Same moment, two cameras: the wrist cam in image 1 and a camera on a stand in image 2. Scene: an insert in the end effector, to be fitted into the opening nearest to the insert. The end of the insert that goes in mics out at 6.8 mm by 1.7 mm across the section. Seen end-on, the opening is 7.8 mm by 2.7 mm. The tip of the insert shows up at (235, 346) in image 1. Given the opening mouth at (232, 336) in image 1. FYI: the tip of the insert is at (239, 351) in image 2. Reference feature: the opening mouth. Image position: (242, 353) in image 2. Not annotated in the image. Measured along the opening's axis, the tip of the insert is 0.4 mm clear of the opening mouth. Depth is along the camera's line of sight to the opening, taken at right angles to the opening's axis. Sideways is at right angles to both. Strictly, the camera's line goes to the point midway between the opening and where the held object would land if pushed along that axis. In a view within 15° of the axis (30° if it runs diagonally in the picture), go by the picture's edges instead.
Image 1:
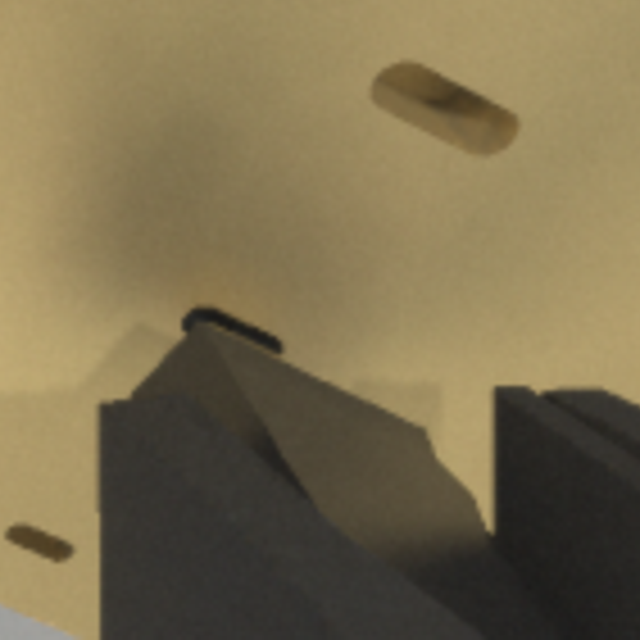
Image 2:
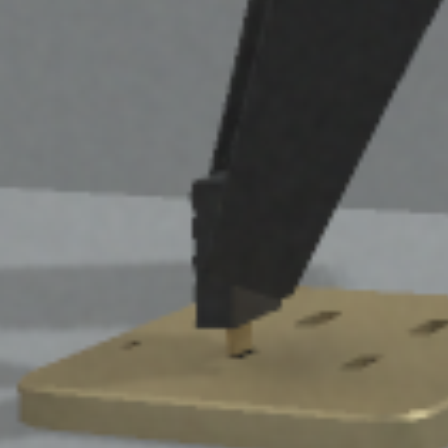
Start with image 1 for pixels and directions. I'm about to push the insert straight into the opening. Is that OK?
Yes. It's lined up and straight, so slide it straight in.

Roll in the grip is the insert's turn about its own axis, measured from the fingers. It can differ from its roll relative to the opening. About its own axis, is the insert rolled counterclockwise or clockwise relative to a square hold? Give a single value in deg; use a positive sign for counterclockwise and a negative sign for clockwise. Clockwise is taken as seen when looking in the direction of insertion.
-30
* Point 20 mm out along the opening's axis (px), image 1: (401, 597)
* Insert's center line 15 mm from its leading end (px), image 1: (357, 537)
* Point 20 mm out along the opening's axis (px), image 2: (239, 231)
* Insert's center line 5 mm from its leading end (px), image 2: (238, 321)
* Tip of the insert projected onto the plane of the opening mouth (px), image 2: (240, 353)
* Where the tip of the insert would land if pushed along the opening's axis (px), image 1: (232, 341)

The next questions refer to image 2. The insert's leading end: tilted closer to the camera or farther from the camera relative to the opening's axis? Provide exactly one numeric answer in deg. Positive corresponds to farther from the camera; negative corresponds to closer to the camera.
0
